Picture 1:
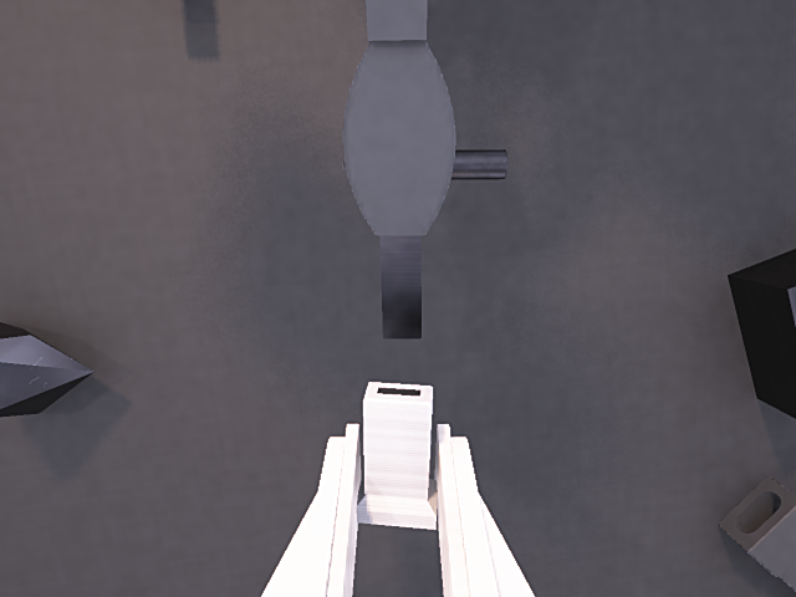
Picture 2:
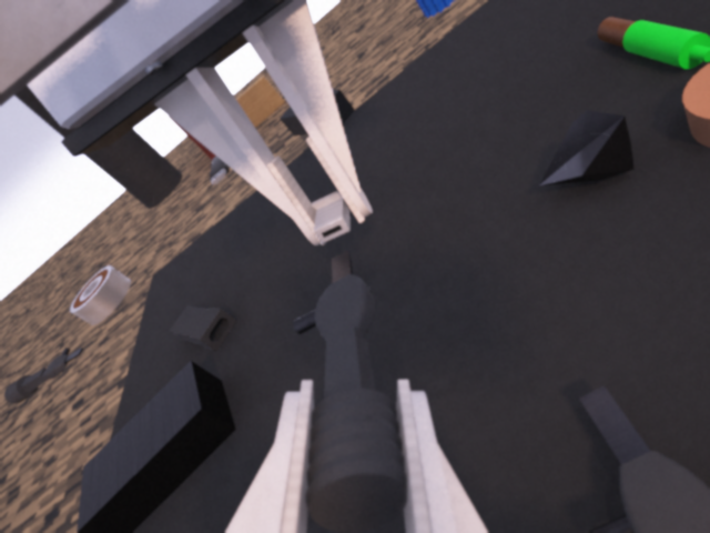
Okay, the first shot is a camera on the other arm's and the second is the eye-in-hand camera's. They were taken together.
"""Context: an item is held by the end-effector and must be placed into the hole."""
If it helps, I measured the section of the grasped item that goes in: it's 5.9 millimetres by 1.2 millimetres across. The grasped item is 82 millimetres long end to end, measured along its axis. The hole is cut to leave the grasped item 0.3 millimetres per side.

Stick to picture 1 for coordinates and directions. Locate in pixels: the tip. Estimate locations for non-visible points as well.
[402, 337]
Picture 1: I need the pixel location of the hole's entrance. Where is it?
[399, 391]
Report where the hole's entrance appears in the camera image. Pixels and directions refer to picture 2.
[331, 231]
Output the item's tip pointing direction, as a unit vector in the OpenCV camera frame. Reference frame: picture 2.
[-0.06, -0.49, 0.87]
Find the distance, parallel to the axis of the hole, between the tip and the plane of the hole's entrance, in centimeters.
0.61 cm
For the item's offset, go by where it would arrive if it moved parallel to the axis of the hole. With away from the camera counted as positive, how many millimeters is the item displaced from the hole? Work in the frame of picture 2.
5.1 mm
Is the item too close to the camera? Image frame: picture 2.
No.
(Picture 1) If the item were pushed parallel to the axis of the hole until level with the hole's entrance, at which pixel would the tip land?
[401, 371]
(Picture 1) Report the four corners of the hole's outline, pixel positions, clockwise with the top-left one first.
[378, 387], [421, 389], [420, 396], [376, 393]
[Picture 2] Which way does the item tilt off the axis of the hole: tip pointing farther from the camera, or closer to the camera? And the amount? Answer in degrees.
closer, 1°
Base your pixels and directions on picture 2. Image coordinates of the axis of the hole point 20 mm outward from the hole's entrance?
[330, 261]
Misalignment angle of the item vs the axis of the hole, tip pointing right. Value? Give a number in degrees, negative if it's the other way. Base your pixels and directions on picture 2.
-2
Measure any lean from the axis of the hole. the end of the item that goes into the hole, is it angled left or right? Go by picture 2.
left
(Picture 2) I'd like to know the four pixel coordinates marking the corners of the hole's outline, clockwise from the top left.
[321, 233], [339, 224], [342, 229], [323, 237]
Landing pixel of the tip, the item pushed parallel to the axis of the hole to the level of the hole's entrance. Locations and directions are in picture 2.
[341, 246]
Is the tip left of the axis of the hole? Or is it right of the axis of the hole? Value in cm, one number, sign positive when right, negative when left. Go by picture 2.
0.31
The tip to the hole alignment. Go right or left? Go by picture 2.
left
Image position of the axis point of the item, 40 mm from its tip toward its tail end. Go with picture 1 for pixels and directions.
[398, 55]
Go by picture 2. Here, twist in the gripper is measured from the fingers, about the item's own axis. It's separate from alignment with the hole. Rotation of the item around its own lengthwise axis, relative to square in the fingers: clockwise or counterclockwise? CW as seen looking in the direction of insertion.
counterclockwise
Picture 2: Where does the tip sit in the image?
[341, 255]
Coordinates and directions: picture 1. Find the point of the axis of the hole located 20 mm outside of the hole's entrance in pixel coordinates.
[400, 264]
